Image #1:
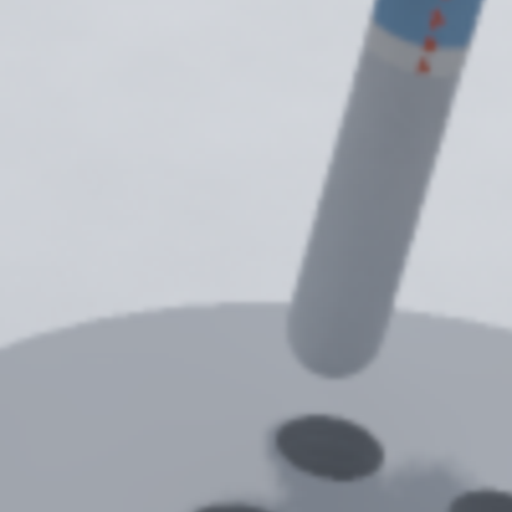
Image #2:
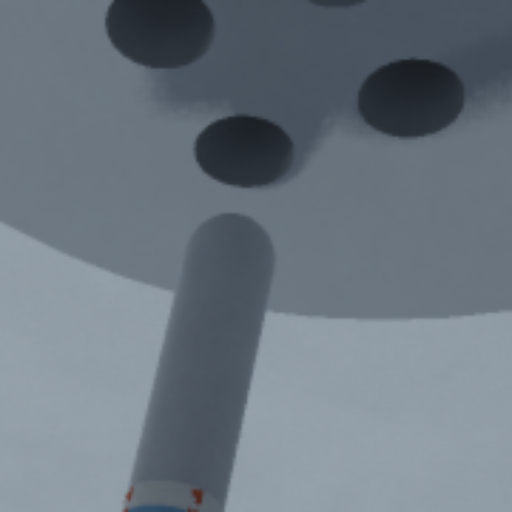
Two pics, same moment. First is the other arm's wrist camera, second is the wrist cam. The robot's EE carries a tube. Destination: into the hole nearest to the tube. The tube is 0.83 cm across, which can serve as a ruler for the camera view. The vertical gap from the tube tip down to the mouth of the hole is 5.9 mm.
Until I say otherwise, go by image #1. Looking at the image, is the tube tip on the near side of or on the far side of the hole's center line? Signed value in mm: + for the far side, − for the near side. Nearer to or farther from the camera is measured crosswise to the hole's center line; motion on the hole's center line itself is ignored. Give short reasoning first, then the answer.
Image #1: tip at [323, 369], hole at [330, 447]
Image #2: tip at [237, 225], hole at [244, 152]
Let g be the gap along the axis, d the offset away from image #1's camera, and s the offset to the right in image #1
s ≈ -1.8 mm
In image #1 it looks 6.1 mm out along the axis: 0.82 g + 0.57 d = 6.1
In image #2 it looks 0.0 mm across the axis (right is positive): -0.64 d - 0.77 s = 0.0
Solving: g = 5.9 mm, d = 2.2 mm
Final answer: 2.2
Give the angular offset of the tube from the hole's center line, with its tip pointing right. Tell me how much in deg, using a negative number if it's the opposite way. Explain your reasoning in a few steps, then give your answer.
Tip at [323, 369]
30 mm back along its center line: [414, 51]
If it were straight, that would be at [384, 55]
The difference has a component of 28.8 px right
At about 12.61 px/mm, that's 28.8 / 12.61 = 2.3 mm
Its rear end leans asin(2.3 / 30) = 4° that way, so its tip points left
Final answer: -4
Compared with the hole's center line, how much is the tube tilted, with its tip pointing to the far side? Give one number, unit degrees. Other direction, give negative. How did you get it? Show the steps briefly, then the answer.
If it were straight, the tube would be seen about 57° from end-on
It's seen about 61° from end-on
Its rear end leans 61 - 57 = 4° to the far side, so its tip points to the near side
Final answer: -4
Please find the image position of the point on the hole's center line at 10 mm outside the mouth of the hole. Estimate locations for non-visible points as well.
[350, 347]
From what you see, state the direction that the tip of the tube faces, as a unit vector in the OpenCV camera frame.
[-0.22, 0.90, 0.36]
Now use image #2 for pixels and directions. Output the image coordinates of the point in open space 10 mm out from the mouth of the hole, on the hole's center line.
[236, 240]
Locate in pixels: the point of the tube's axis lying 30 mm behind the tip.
[174, 507]
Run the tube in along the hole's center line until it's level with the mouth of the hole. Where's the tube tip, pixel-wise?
[242, 174]
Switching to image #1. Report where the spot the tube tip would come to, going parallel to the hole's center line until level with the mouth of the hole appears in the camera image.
[311, 428]
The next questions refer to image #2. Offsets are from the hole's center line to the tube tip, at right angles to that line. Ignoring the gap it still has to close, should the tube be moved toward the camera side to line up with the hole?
Yes
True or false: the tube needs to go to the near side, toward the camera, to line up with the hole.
True
